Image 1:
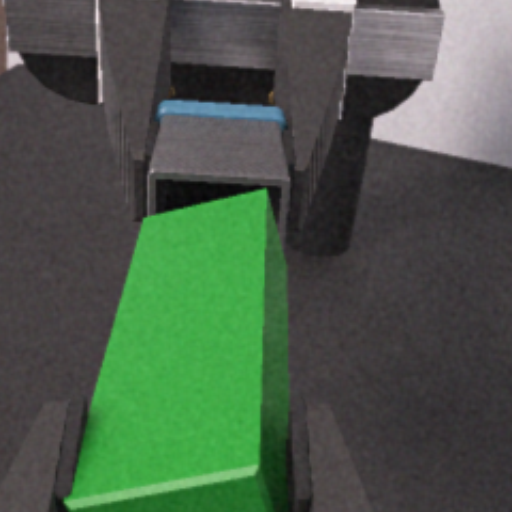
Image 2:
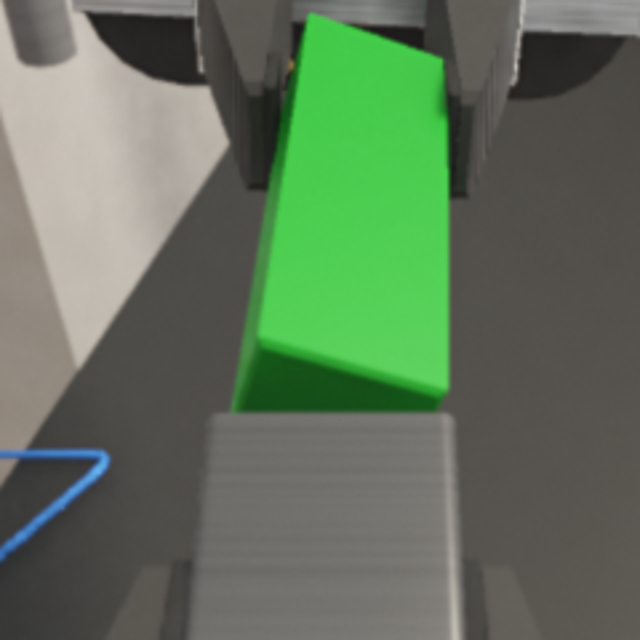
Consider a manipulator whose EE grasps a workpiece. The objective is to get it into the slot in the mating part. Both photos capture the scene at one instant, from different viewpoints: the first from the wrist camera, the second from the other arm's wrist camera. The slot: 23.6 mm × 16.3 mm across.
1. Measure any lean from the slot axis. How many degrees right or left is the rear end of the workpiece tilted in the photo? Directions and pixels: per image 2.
2° right.
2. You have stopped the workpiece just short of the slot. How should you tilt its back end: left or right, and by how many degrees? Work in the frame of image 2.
Left, 2°
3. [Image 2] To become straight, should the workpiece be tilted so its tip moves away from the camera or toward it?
It should be tilted so its tip moves away from the camera.
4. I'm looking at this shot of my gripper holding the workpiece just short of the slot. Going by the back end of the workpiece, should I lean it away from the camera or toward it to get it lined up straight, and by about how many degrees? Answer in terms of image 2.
Toward the camera, 4°
